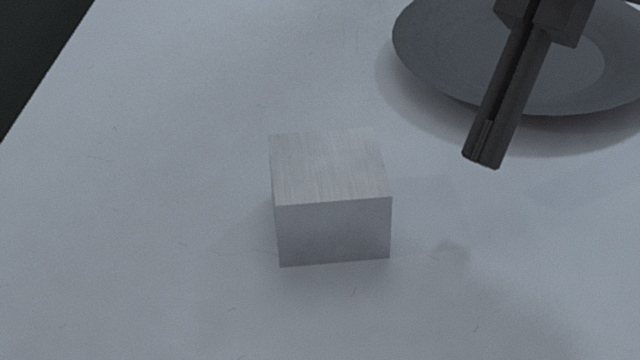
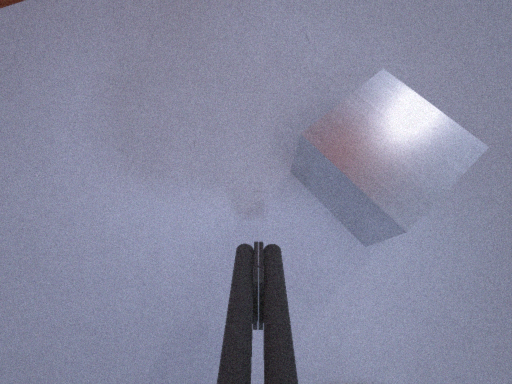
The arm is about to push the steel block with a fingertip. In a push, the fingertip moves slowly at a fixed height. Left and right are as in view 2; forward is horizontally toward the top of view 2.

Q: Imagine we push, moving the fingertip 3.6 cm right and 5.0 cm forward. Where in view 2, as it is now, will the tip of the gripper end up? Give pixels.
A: [334, 155]

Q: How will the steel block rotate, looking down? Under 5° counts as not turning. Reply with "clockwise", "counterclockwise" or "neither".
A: clockwise
